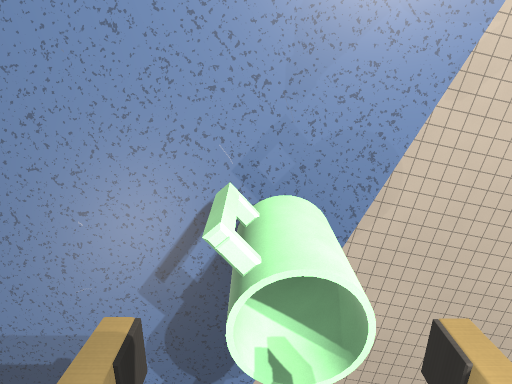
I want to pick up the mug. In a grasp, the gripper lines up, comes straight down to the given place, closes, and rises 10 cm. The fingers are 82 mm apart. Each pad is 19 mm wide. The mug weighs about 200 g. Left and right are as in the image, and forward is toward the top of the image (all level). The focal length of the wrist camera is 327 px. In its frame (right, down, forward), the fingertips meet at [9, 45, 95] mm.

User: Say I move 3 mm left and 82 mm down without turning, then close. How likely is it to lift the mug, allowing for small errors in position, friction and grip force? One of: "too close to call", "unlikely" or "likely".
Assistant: likely

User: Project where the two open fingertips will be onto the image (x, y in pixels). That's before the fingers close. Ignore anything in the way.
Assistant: [188, 226] and [343, 227]

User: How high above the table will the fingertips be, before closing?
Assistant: 59 mm

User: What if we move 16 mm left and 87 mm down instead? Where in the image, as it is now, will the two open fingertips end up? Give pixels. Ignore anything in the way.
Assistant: [165, 221] and [316, 222]

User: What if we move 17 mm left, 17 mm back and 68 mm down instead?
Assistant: [157, 267] and [320, 268]

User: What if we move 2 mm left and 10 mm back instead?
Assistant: [142, 370] and [414, 371]
